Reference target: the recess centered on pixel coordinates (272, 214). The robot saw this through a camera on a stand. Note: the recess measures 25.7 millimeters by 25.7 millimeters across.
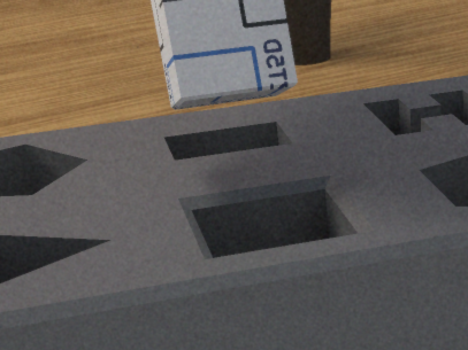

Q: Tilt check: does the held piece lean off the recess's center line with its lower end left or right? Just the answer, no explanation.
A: Right
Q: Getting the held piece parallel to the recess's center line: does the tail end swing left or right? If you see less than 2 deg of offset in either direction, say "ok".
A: Right
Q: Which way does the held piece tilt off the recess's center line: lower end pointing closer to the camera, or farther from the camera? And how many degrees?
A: 20.3 deg closer
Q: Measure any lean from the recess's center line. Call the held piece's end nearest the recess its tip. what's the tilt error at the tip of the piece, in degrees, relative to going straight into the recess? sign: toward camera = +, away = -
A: +20.3°
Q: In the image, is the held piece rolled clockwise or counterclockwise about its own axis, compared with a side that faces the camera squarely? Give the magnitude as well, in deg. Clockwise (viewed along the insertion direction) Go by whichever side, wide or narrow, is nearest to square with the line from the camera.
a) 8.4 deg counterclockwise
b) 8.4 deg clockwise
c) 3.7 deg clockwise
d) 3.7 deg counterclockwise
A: a
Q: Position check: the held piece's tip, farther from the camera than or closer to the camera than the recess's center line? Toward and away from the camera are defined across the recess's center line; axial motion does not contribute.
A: Farther
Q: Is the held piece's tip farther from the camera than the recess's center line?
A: Yes
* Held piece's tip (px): [232, 98]
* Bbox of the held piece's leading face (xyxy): [175, 86, 294, 109]
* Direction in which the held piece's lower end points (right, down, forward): [0.15, 0.97, 0.16]
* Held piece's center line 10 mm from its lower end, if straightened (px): [226, 44]
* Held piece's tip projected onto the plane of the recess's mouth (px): [243, 184]
